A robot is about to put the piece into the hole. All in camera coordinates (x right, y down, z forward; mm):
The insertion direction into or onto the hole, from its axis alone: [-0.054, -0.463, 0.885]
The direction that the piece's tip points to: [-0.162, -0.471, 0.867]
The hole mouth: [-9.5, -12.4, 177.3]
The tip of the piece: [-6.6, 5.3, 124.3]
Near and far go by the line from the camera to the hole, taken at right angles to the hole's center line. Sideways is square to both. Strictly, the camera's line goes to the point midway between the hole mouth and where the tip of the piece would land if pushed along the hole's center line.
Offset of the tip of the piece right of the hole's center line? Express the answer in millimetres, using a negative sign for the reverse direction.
-0.3
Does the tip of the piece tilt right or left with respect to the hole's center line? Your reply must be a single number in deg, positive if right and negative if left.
-6.2
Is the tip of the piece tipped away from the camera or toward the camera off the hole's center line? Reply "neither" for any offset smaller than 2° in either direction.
neither
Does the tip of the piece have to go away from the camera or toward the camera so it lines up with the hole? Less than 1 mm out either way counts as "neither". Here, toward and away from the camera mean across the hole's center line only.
away
